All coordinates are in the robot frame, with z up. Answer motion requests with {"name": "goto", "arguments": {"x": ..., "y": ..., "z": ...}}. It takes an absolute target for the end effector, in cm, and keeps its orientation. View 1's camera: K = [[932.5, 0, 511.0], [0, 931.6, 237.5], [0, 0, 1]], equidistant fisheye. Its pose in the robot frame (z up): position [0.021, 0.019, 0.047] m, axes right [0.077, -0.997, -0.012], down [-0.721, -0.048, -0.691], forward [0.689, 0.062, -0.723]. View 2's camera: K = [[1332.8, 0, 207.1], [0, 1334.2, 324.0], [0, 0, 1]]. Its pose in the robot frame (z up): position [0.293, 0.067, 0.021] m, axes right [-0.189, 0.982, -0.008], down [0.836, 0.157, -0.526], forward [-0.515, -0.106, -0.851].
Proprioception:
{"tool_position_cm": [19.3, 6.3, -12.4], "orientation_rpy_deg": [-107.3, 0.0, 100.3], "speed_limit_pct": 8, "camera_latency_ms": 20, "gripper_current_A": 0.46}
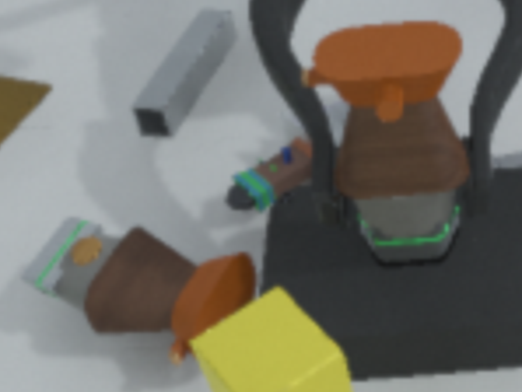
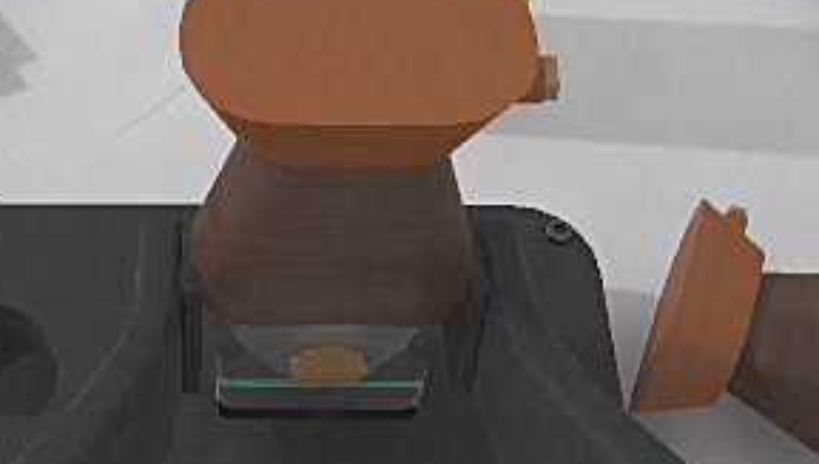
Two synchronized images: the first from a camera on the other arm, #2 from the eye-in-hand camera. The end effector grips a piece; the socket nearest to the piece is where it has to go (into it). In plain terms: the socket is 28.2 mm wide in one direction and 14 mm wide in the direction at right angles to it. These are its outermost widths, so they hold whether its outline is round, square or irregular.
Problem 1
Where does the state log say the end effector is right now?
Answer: [19.3, 6.3, -12.4]
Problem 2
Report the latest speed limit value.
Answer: 8%
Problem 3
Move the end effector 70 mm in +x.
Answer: {"name": "goto", "arguments": {"x": 26.3, "y": 6.3, "z": -12.4}}
